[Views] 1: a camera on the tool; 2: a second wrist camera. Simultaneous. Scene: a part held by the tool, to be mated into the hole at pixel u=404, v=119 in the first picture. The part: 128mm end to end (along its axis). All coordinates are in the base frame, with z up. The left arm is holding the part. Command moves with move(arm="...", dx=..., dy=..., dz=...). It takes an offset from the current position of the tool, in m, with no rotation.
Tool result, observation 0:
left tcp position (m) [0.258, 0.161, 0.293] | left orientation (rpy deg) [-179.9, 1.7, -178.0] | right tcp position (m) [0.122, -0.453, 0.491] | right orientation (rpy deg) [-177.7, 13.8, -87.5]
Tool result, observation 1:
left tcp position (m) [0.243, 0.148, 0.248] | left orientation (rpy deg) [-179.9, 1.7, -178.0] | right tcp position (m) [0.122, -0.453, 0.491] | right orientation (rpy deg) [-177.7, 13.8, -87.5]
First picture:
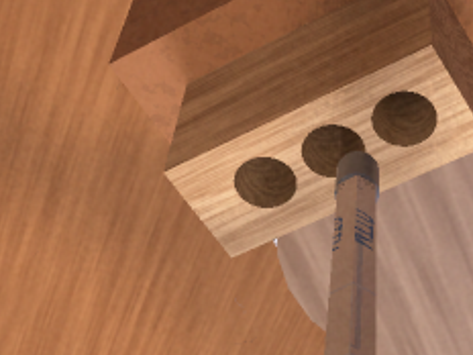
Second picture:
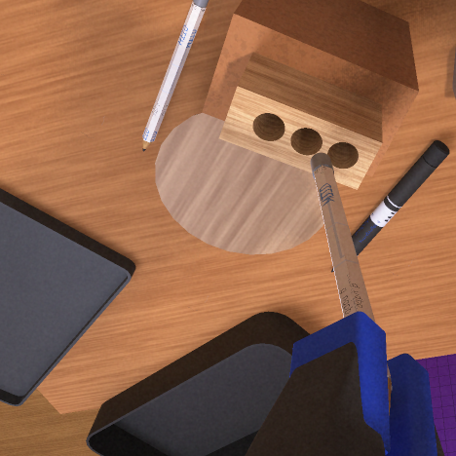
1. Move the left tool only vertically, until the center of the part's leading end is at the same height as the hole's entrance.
move(arm="left", dx=0.000, dy=0.000, dz=-0.012)
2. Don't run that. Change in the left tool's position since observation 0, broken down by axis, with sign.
[-0.015, -0.013, -0.045]
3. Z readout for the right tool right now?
0.491 m
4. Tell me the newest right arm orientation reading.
[-177.7, 13.8, -87.5]
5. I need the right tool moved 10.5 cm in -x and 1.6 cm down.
move(arm="right", dx=-0.105, dy=0.000, dz=-0.016)
